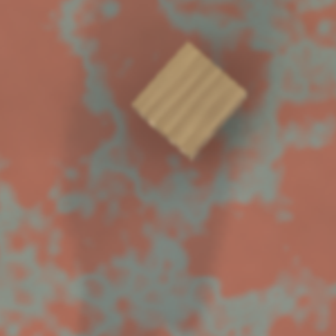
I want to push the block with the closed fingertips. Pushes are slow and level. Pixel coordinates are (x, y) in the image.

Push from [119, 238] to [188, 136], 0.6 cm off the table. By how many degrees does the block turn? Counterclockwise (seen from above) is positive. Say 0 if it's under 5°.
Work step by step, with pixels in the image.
In the image, it goes mostly up.
The center of mass is at [189, 101].
The push's line passes right of the center of mass.
Pushing up, right of the center of mass, turns it counterclockwise.
Answer: 39
